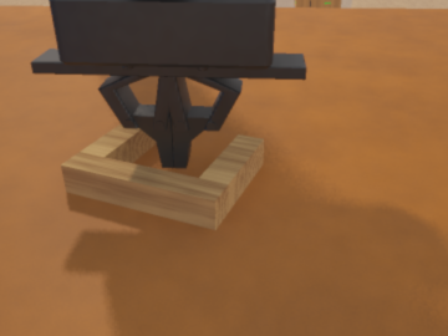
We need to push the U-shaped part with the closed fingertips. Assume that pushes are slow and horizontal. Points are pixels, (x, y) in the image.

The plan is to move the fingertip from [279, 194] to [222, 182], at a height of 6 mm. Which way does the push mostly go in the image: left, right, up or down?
left

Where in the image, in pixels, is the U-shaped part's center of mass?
[161, 171]

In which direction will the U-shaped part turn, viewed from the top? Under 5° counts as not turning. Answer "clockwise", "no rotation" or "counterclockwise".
no rotation
